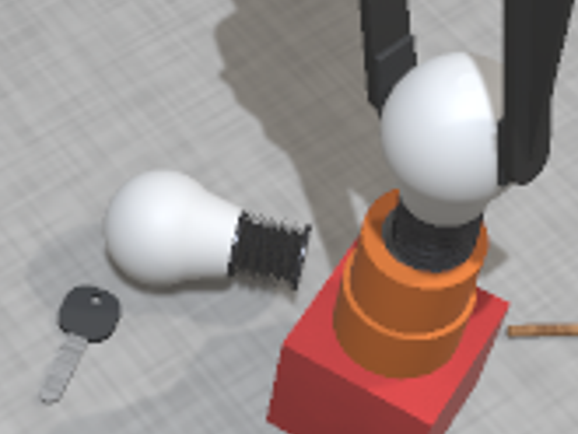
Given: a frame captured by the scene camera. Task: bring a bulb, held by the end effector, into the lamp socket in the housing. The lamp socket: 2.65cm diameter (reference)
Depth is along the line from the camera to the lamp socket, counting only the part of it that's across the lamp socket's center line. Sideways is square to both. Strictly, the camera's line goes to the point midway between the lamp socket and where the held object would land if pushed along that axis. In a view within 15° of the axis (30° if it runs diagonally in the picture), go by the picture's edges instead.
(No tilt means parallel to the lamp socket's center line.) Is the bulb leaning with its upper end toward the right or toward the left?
Its upper end is leaning toward the left.
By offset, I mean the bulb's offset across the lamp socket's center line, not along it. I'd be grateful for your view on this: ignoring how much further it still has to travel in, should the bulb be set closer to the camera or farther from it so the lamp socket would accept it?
farther
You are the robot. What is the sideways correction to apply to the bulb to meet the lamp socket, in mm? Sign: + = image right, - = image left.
-2.6 mm
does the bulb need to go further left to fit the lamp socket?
yes
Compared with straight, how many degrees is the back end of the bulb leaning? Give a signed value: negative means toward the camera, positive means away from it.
-1.7°
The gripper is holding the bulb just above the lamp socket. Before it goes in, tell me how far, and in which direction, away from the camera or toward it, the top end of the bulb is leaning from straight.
1.7 degrees, toward the camera
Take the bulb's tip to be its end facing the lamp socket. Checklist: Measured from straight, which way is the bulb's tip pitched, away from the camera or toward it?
The tip is pitched 1.7° away from the camera.
